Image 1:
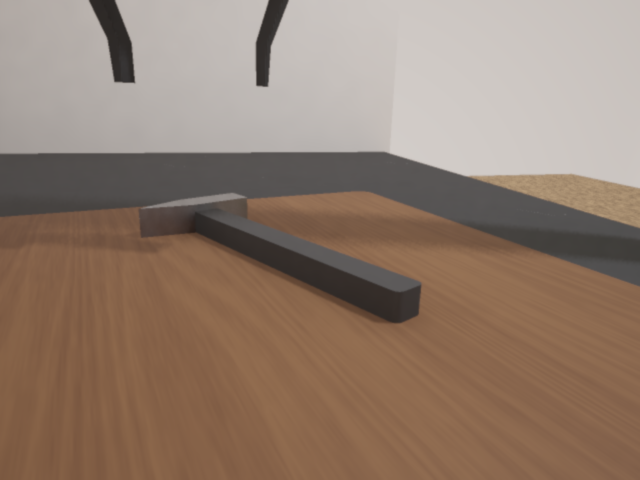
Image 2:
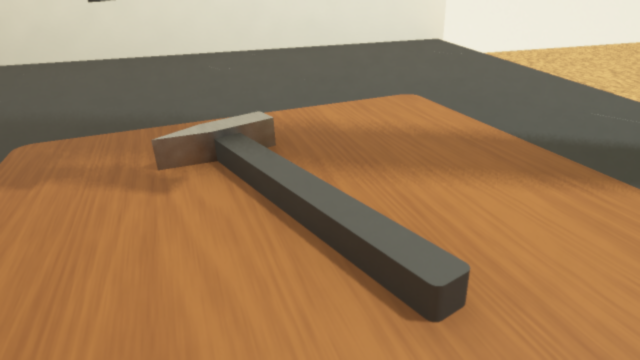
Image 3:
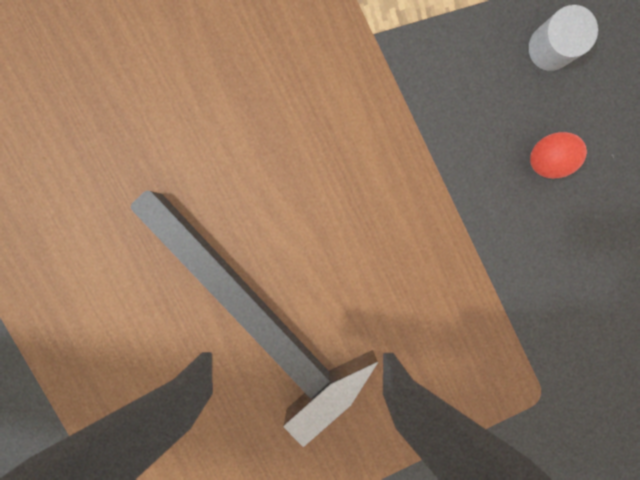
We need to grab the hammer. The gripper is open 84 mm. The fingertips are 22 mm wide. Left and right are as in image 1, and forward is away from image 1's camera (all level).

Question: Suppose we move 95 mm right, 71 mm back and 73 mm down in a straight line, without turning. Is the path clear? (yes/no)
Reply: yes
